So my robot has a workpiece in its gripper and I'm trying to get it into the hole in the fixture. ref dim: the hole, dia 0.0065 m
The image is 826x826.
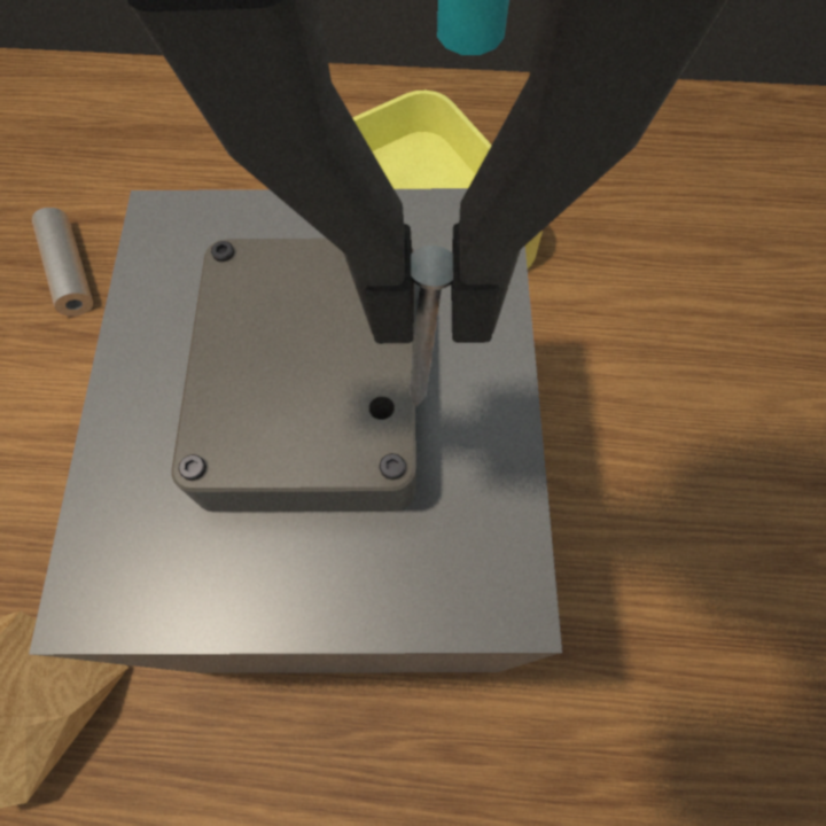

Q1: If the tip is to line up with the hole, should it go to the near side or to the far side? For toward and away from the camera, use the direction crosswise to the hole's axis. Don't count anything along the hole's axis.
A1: far side
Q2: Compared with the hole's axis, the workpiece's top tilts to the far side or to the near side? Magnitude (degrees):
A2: 3° to the far side
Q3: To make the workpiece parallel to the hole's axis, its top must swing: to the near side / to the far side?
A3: near side
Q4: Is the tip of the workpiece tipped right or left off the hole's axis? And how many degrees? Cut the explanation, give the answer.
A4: 3° left
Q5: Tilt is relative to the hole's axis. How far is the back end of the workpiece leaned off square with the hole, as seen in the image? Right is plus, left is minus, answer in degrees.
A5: 3°
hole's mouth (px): (381,407)
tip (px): (416,405)
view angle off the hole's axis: 24°
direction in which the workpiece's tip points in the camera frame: [-0.05, 0.45, 0.89]
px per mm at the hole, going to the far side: 3.7
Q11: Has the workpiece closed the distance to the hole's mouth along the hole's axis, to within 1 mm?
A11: no
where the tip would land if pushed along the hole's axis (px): (416,421)
